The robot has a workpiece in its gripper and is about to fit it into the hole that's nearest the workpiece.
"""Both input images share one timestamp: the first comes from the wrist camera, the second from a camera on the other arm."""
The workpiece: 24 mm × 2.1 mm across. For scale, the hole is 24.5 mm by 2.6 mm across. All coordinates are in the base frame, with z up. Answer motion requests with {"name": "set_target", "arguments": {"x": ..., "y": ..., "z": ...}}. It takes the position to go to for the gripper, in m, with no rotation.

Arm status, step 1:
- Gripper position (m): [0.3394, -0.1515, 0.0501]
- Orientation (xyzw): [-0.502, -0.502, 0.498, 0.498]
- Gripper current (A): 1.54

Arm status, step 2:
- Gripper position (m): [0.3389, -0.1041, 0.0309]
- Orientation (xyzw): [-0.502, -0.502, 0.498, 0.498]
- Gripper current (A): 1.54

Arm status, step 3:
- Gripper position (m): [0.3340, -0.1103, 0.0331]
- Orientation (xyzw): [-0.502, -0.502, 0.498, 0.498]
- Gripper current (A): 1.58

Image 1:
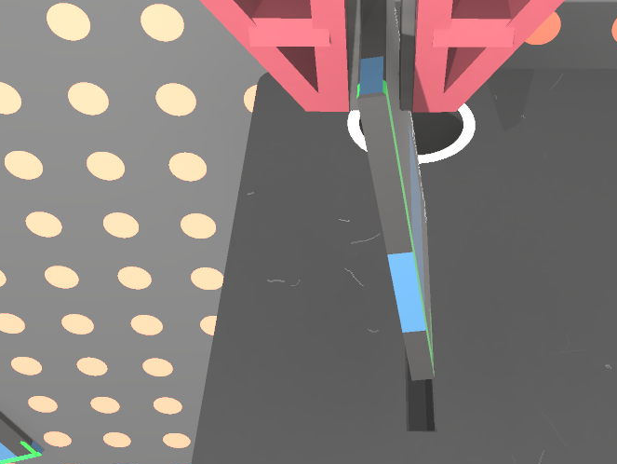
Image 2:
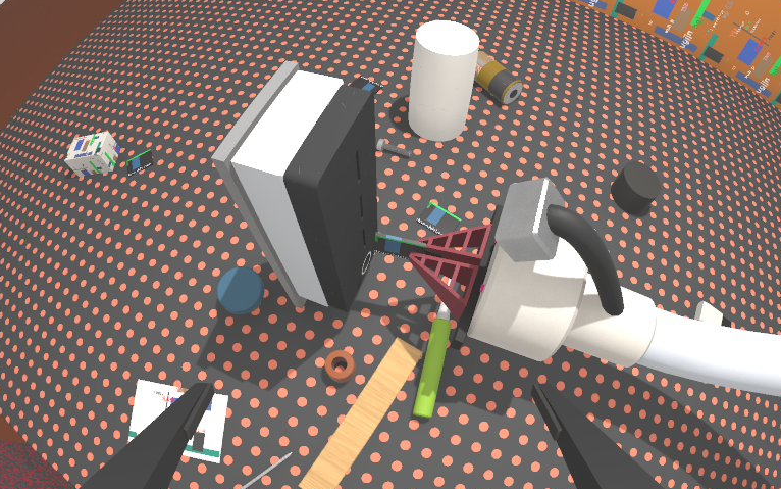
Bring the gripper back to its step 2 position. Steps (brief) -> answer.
Now at [0.3340, -0.1103, 0.0331]
Move by [0.0049, 0.0062, -0.0022]
x: 0.3340 + 0.0049 = 0.3389
y: -0.1103 + 0.0062 = -0.1041
z: 0.0331 - 0.0022 = 0.0309
So: {"name": "set_target", "arguments": {"x": 0.3389, "y": -0.1041, "z": 0.0309}}

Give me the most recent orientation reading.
[-0.502, -0.502, 0.498, 0.498]

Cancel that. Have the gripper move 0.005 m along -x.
{"name": "set_target", "arguments": {"x": 0.3290, "y": -0.1103, "z": 0.0331}}
